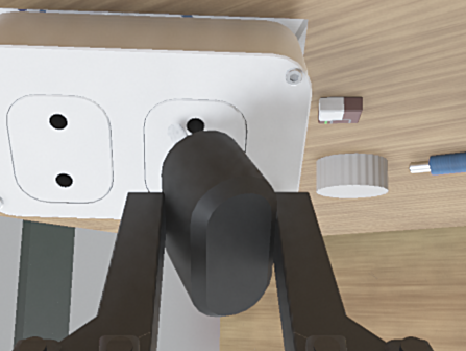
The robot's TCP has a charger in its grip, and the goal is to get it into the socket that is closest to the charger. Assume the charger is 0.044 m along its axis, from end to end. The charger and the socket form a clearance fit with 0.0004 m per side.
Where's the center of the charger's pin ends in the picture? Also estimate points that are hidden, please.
[175, 159]
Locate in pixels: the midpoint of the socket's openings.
[194, 156]
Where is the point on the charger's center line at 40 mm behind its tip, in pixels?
[230, 246]
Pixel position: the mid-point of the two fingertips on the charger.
[218, 213]
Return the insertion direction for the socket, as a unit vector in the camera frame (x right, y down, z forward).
[0.00, -0.57, 0.82]
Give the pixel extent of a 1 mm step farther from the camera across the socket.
3.1
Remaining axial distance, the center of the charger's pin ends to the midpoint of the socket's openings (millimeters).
2.4 mm
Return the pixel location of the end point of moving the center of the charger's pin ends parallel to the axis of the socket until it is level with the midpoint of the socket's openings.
[175, 155]
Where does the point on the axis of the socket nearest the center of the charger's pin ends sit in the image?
[194, 160]
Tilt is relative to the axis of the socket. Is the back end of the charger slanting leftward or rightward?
It slants rightward.
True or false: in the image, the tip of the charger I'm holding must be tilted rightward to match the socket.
True
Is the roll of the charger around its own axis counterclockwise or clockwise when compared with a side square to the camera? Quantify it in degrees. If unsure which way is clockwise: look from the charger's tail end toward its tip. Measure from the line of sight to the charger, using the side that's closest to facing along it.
Clockwise, 26°
